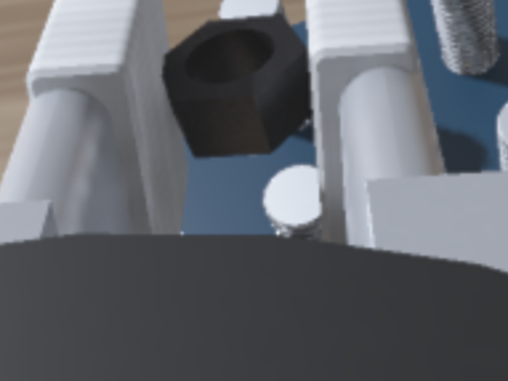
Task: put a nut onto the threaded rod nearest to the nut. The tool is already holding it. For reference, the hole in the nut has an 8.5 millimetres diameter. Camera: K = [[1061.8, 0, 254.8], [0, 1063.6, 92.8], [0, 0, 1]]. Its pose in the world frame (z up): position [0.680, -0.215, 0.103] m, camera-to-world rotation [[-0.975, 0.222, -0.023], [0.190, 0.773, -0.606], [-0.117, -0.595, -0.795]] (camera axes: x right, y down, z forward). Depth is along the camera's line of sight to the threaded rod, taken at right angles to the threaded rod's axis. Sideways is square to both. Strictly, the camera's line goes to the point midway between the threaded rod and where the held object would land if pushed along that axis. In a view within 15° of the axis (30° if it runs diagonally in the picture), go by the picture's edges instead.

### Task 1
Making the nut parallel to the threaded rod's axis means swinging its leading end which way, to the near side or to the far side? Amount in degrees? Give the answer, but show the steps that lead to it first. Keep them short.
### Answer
Leading end at (247, 114)
10 mm back along its center line: (220, 26)
If it were straight, that would be at (218, 51)
The difference has a component of 26.2 px to the far side
At about 8.57 px/mm, that's 26.2 / 8.57 = 3.1 mm
Its tail end leans asin(3.1 / 10) = 18° that way, so its leading end points to the near side
Final answer: 18° to the far side
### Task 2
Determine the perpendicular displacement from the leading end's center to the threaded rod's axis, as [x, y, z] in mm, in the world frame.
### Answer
[-1.0, -1.1, 0.1]
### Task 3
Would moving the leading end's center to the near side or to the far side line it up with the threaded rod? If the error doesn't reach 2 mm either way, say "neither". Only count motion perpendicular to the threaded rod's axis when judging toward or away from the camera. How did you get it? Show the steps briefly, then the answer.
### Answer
Leading end at (247, 114), threaded rod at (297, 194)
Gap along the axis ≈ 18.2 mm
Pushed straight on, it lands at (290, 205)
Its miss has a component of 7.1 px to the near side
Scale that way ≈ 7.92 px/mm
Offset = 7.1 / 7.92 = 0.9 mm
Final answer: neither
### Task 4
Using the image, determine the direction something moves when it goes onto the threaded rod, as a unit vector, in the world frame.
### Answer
[-0.14, 0.00, -0.99]
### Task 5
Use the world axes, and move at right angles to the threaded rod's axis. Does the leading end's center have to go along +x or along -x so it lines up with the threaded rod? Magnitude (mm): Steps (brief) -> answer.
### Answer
Move right ≈ 1.2 mm, along [-0.98, -0.16, 0.14]
Move to the far side ≈ 0.9 mm, along [0.15, -0.99, -0.02]
x: 1.2 × -0.98 + 0.9 × 0.15 = -1.0 mm
Final answer: 1.0 mm -x
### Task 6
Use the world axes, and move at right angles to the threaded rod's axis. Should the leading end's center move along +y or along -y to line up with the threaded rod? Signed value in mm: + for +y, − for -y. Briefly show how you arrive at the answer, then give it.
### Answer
Move right ≈ 1.2 mm, along [-0.98, -0.16, 0.14]
Move to the far side ≈ 0.9 mm, along [0.15, -0.99, -0.02]
y: 1.2 × -0.16 + 0.9 × -0.99 = -1.1 mm
Final answer: -1.1
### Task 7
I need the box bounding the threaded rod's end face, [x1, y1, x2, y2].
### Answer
[263, 164, 332, 226]
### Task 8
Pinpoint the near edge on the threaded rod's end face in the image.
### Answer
(310, 222)
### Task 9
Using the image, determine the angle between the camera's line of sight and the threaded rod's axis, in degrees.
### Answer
32
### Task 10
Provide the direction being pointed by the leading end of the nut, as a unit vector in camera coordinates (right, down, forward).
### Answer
[0.24, 0.79, 0.56]
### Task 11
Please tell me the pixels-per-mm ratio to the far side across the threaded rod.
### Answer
7.9
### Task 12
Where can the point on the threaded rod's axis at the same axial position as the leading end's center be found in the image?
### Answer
(256, 102)
